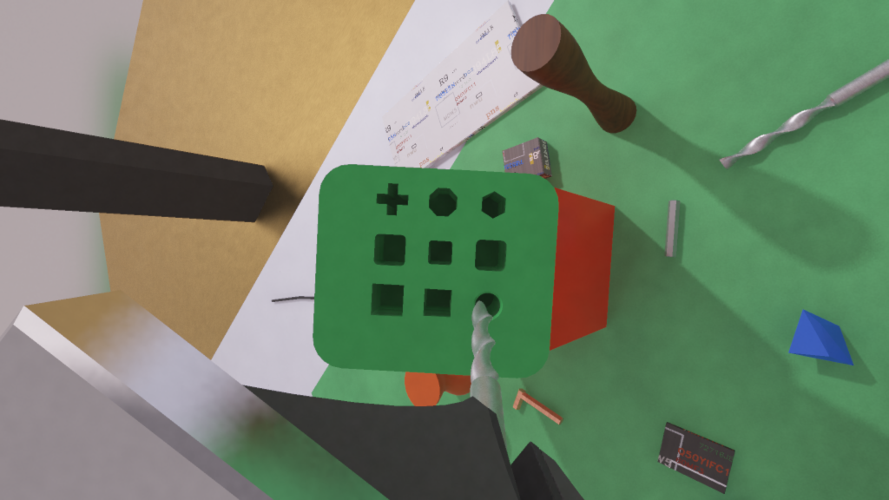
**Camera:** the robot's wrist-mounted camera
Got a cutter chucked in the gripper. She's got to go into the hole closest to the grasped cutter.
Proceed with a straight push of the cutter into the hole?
No. Swing the cutter's tail end 4.1° right and 11.8° up in the image, pivoting on its leading end. Move the cutter 2.8 mm right. Then guide it straight in.
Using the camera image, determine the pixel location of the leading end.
(482, 309)
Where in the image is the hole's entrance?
(487, 305)
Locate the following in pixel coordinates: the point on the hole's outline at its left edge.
(475, 305)
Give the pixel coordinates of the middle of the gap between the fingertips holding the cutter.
(496, 447)
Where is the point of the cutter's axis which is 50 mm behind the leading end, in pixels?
(485, 397)
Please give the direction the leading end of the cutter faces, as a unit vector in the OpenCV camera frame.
[0.08, -0.24, 0.97]
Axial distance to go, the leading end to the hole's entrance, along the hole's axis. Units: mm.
Can't tell exactly when looking along the axis: roughly 0 to 12 mm. A look from the side would settle it.
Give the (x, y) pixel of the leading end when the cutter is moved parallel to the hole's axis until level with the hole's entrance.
(480, 305)
